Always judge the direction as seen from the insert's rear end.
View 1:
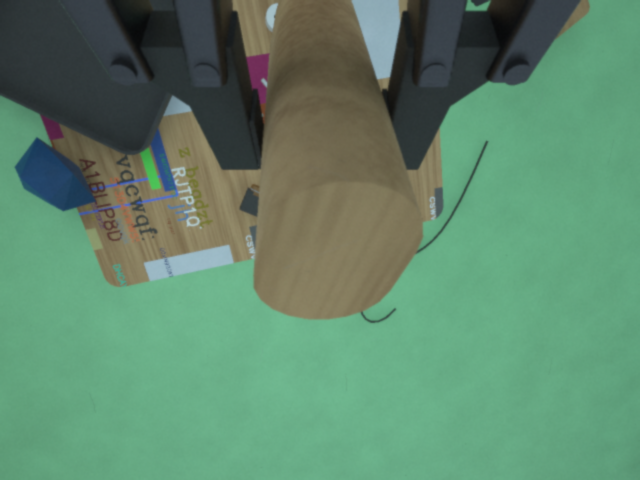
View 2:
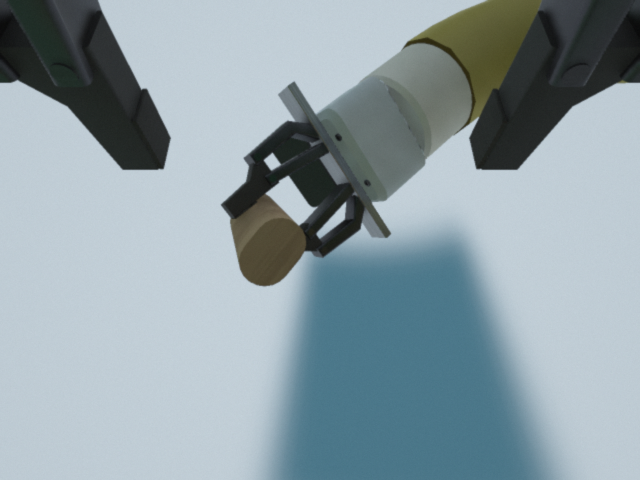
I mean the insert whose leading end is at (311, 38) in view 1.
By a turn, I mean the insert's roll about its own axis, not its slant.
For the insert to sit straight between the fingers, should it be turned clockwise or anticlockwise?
anticlockwise
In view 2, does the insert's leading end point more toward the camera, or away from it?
toward
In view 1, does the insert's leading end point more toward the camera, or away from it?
away
